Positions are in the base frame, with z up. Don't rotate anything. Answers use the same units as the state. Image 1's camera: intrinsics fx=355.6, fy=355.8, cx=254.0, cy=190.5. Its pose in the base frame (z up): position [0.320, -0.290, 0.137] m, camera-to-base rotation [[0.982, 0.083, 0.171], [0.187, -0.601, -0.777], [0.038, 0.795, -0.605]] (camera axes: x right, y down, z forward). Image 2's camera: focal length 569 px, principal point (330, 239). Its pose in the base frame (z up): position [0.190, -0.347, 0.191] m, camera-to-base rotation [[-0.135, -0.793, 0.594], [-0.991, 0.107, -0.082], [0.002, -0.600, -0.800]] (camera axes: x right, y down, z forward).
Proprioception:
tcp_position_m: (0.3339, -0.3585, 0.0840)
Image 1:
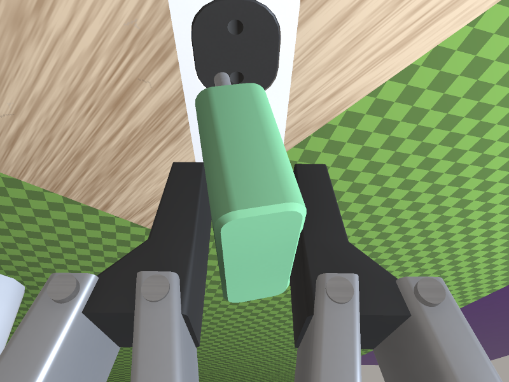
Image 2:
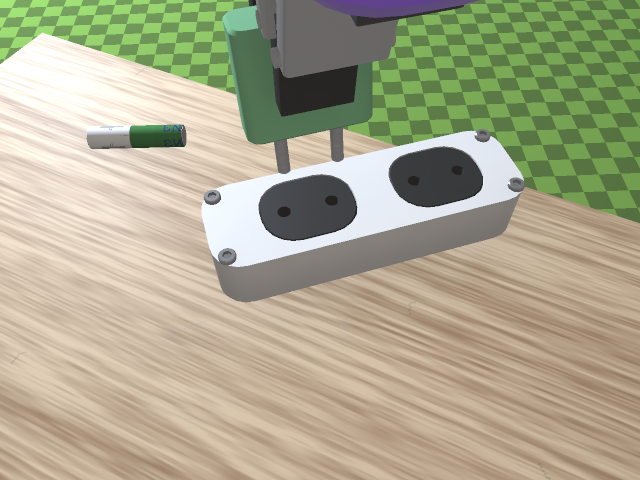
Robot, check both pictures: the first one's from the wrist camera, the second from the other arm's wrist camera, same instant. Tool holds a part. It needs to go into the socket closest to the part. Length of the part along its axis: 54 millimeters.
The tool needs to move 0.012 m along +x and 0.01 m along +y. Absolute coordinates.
(0.3459, -0.3485, 0.0840)
